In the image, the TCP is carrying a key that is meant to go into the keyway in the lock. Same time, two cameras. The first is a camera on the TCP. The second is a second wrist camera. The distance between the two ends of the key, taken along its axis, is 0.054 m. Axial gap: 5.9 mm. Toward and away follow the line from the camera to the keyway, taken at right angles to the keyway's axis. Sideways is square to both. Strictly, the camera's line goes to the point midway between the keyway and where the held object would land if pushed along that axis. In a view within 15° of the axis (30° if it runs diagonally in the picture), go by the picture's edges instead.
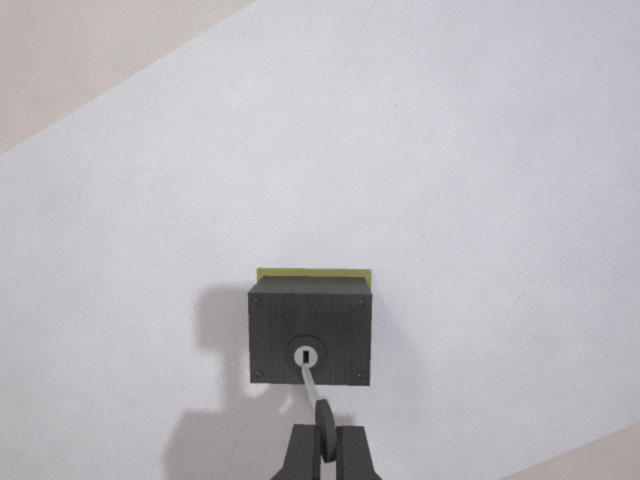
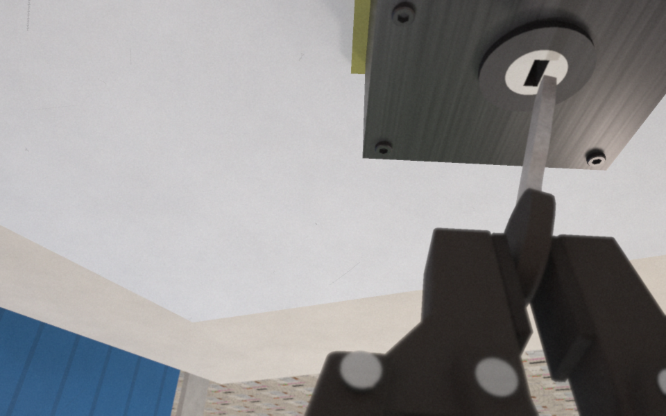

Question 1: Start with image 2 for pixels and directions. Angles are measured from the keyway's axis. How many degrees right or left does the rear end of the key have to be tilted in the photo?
14° right.
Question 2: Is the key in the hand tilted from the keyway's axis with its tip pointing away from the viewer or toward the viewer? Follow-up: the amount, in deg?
9° away
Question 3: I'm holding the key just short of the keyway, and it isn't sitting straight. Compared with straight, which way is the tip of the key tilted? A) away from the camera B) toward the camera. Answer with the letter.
A
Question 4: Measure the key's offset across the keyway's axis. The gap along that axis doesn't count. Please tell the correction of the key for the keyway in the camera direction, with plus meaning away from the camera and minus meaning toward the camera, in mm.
+3.1 mm
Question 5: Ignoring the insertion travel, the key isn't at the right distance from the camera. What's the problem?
It's too close to the camera.
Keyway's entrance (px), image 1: (305,357)
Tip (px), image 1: (304,369)
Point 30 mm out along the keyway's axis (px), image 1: (300,390)
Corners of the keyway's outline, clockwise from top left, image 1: (302,350), (308,350), (308,363), (302,363)
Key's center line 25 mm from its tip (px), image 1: (314,398)
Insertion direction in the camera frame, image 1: [0.04, -0.12, 0.99]
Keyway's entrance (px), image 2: (536,73)
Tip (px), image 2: (548,80)
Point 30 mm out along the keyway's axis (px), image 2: (560,183)
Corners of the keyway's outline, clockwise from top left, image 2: (534,59), (549,60), (537,86), (522,85)
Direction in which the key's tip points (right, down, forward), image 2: [0.33, -0.78, 0.53]
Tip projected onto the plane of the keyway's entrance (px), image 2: (543,60)
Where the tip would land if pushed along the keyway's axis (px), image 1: (305,363)
